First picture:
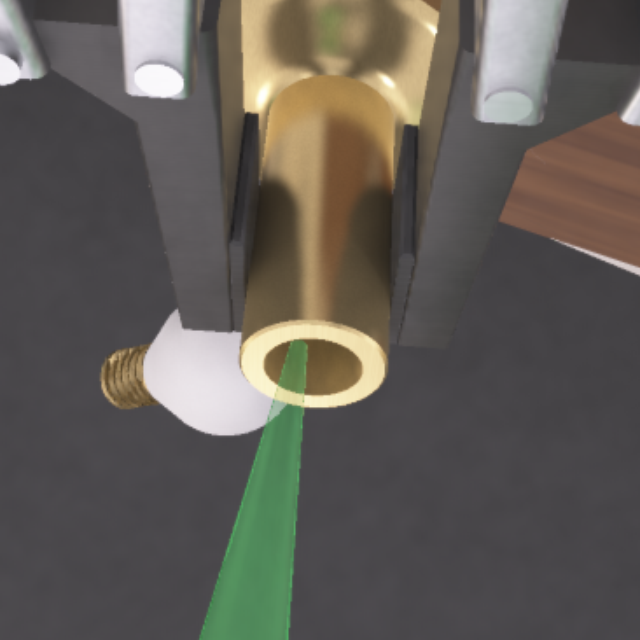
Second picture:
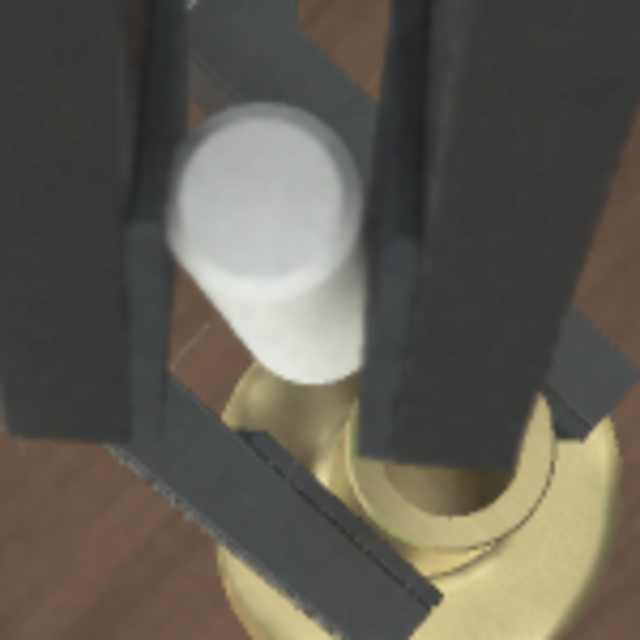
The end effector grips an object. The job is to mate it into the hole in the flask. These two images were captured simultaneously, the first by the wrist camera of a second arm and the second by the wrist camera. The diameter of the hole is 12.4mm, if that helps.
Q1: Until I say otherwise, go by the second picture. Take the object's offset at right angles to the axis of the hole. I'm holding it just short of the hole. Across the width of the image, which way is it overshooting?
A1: To the left.
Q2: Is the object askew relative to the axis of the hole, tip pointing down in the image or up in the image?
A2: up
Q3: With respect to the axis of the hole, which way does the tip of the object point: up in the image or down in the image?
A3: up
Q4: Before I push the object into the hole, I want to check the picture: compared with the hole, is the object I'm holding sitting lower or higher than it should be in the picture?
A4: higher
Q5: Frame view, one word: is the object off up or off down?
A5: up
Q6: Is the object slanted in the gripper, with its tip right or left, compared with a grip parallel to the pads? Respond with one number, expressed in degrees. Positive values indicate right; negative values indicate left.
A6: 4.0
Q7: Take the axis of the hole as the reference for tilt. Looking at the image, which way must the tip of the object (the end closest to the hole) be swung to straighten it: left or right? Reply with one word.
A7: left
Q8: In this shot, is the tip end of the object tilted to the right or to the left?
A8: It's tilted to the right.
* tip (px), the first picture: (299, 344)
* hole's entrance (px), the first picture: (313, 368)
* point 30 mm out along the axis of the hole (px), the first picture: (295, 597)
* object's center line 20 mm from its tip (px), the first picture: (270, 499)
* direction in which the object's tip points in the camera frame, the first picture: [0.13, -0.75, 0.64]
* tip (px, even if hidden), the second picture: (336, 363)
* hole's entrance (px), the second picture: (451, 446)
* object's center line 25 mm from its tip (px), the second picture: (324, 336)
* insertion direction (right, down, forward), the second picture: [-0.01, 0.10, 1.00]
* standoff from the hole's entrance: 5.3 mm
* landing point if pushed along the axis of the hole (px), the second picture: (334, 370)
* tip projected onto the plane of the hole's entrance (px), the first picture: (302, 307)
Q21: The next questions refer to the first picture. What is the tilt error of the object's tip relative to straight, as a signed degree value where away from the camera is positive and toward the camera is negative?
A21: +1.6°
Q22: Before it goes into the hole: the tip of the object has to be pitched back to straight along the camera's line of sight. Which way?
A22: Toward the lens
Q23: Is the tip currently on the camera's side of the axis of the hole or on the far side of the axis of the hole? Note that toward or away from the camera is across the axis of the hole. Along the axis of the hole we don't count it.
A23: camera's side
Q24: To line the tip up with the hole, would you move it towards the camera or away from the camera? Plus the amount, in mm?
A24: 12.0 mm away
